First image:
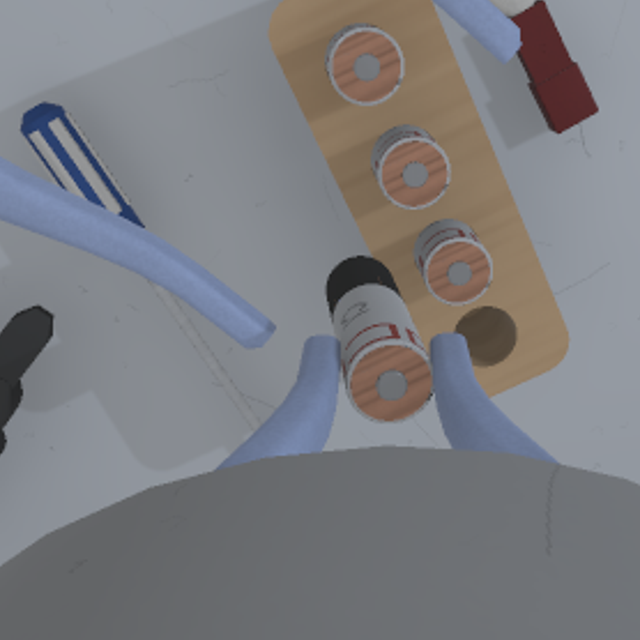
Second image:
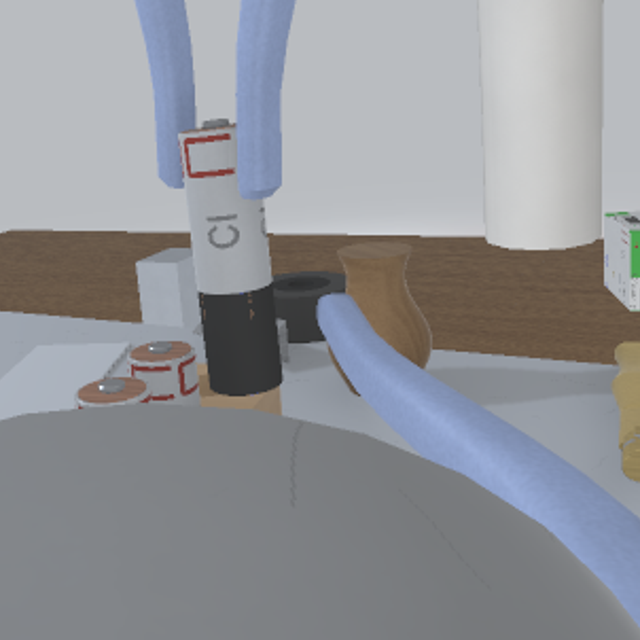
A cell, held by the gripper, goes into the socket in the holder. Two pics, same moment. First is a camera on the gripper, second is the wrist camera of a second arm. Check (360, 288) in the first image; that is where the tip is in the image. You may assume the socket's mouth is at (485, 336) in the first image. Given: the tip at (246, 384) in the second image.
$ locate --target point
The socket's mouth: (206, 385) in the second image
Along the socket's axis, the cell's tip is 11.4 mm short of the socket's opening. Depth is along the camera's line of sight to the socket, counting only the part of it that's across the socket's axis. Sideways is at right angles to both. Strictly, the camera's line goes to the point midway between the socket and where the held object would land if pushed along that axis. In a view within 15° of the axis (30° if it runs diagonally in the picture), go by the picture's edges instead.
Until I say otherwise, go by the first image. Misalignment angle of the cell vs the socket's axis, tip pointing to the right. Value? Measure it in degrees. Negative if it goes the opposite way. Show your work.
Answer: Tip at (360, 288)
50 mm back along its center line: (391, 383)
If it were straight, that would be at (379, 384)
The difference has a component of 10.8 px to the right
At about 6.37 px/mm, that's 10.8 / 6.37 = 1.7 mm
Its tail end leans asin(1.7 / 50) = 2° that way, so its tip points to the left
Final answer: -2
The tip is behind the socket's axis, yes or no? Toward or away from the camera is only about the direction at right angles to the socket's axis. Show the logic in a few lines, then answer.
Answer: The first image: tip at (360, 288), socket at (485, 336)
The second image: tip at (246, 384), socket at (206, 385)
Let g be the gap along the axis, d the offset away from the first image's camera, and s the offset to the right in the first image
s ≈ -21.4 mm
In the first image it looks -21.0 mm out along the axis: 0.4 g + 0.91 d + 0.12 s = -21.0
In the second image it looks -0.6 mm out along the axis: 0.94 g + 0.31 d + 0.16 s = -0.6
Solving: g = 11.3 mm, d = -25.2 mm
Final answer: No
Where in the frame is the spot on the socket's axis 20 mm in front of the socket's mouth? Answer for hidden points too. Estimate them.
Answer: (503, 370)
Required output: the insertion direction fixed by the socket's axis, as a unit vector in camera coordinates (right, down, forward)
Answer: [-0.10, -0.33, 0.94]
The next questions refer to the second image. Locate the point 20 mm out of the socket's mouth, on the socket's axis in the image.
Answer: (198, 303)
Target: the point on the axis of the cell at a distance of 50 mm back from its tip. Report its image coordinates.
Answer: (216, 127)
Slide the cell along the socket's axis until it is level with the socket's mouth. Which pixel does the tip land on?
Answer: (251, 438)
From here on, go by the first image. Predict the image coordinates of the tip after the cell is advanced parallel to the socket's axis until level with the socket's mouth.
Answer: (356, 273)
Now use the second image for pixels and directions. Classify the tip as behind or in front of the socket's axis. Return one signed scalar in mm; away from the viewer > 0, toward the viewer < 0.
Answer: -32.0
